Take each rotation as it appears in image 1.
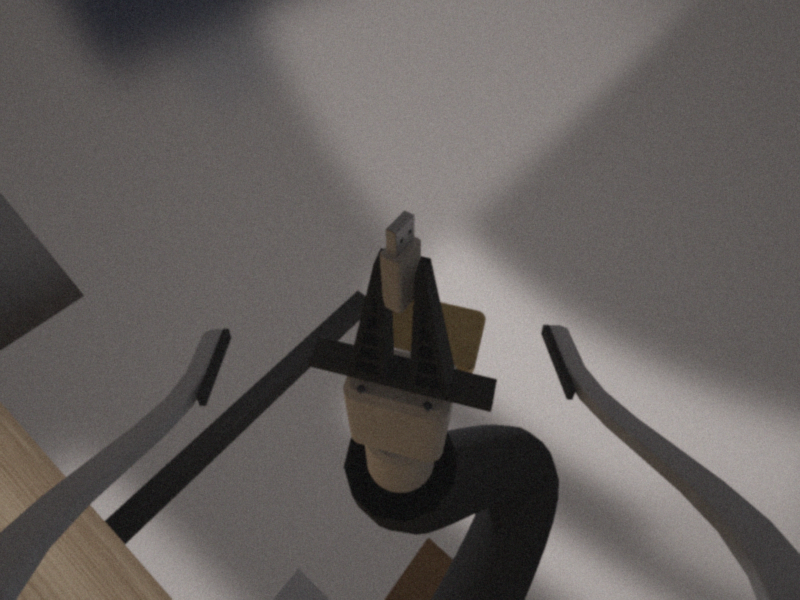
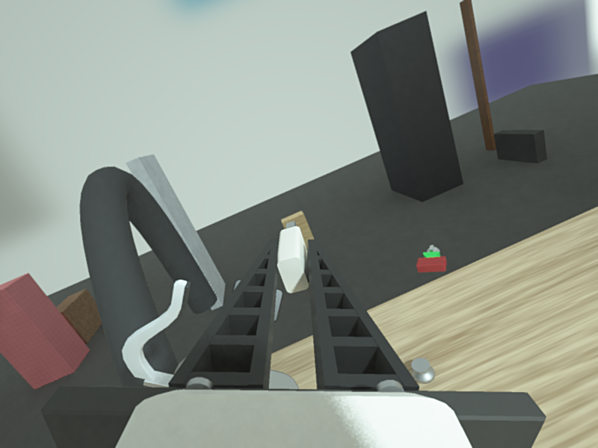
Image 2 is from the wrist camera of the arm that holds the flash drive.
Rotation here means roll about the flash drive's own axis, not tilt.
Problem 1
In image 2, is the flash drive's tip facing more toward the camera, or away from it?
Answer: away
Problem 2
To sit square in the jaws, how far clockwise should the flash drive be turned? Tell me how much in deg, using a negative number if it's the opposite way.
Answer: -18.2
